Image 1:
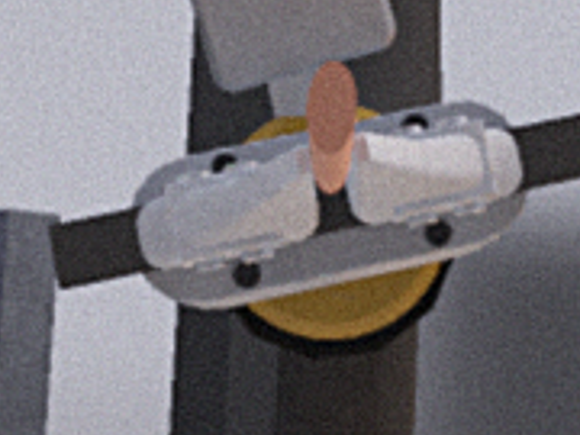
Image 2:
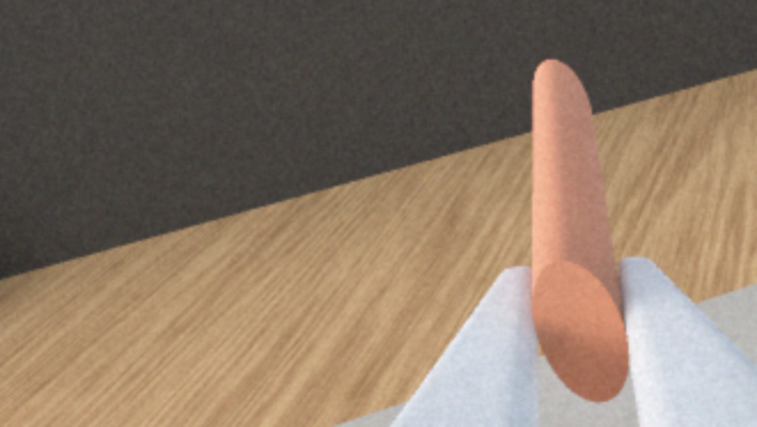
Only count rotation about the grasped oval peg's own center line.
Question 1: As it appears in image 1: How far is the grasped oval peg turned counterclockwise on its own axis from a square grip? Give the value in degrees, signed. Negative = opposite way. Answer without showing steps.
-14.4
